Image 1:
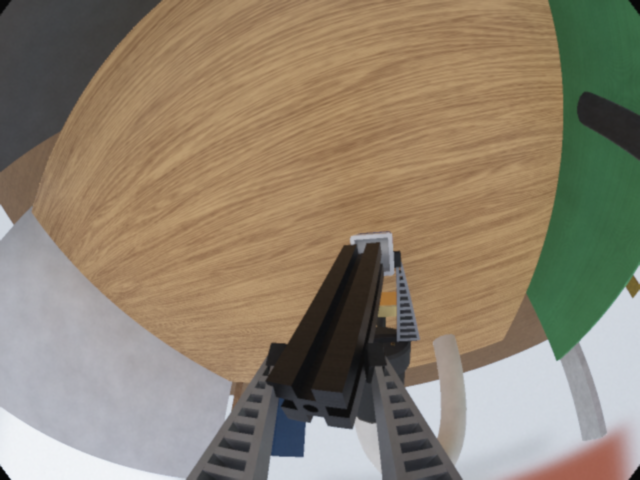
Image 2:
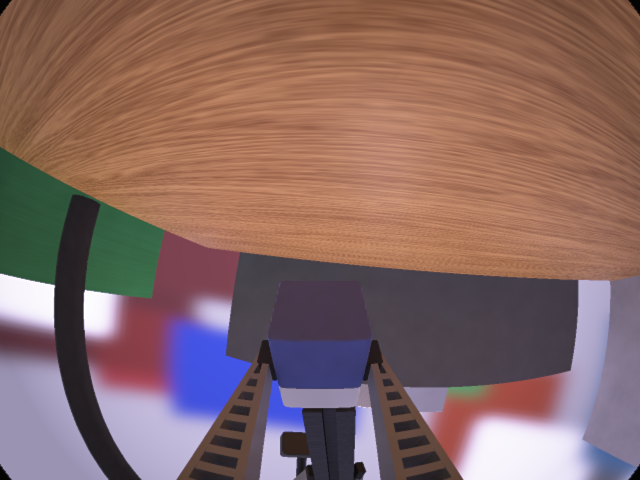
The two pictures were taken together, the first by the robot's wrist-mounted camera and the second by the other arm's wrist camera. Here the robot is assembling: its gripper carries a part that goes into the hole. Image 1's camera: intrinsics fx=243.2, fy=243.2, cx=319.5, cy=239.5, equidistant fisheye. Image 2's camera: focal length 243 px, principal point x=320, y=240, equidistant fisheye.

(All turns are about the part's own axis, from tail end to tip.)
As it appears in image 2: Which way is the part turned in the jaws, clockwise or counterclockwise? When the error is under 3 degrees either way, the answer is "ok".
clockwise
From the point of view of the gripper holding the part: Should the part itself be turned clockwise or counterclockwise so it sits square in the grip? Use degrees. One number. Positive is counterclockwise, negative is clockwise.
-12
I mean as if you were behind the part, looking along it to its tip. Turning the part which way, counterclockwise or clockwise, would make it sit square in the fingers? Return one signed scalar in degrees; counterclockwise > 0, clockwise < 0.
-12
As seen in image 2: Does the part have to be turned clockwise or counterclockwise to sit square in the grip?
counterclockwise
